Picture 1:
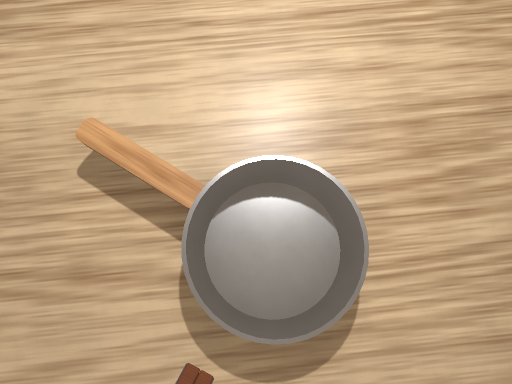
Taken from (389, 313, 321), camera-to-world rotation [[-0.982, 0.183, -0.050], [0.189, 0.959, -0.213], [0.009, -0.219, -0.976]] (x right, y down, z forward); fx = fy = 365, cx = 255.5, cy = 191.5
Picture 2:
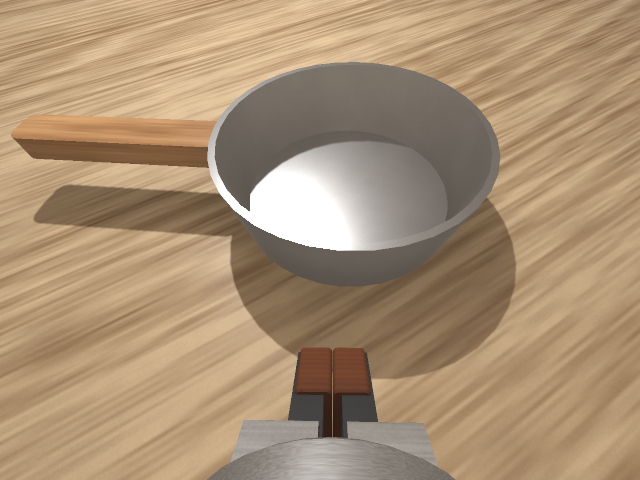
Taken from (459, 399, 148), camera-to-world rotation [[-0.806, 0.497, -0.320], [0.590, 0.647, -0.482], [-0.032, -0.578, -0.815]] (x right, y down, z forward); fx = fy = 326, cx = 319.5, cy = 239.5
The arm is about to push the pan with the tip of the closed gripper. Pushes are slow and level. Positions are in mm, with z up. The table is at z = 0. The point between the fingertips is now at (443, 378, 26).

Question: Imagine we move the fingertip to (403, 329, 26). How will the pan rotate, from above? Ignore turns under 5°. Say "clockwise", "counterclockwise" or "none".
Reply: none

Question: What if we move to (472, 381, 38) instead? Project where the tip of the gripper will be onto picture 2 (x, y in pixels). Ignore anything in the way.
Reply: (257, 440)
